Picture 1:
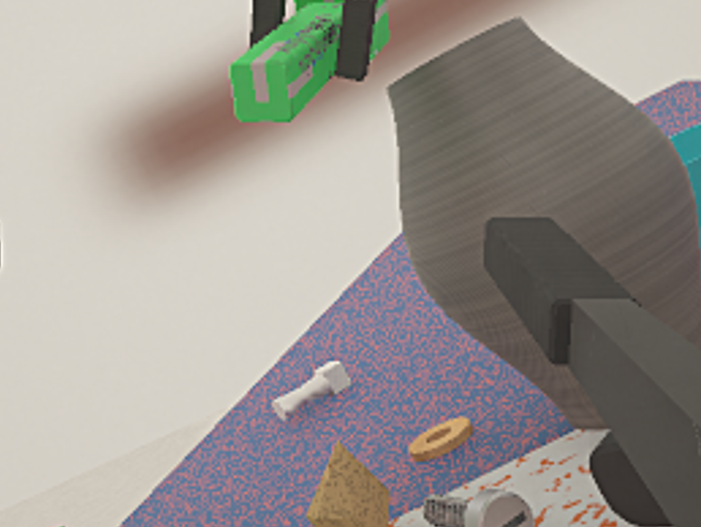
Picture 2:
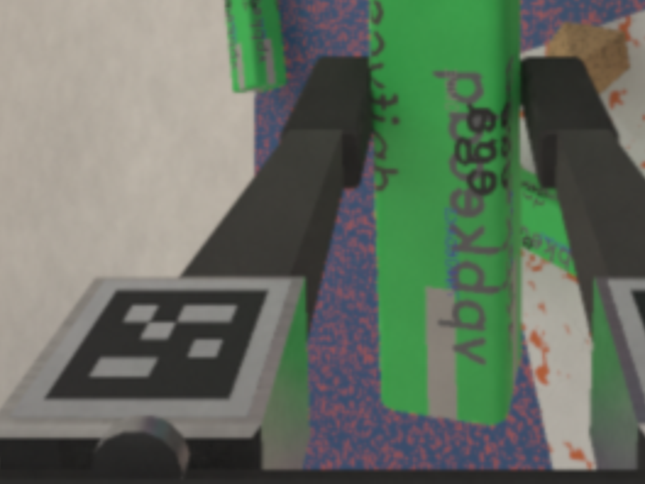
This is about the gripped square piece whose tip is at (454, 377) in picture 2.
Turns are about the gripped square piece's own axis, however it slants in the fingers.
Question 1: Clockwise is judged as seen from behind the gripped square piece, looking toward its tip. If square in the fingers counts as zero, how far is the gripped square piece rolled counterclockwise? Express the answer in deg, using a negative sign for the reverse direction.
-13
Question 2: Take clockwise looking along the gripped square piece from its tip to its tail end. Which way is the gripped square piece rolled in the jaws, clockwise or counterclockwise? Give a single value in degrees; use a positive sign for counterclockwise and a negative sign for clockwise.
+13
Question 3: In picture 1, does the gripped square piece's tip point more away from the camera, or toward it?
toward
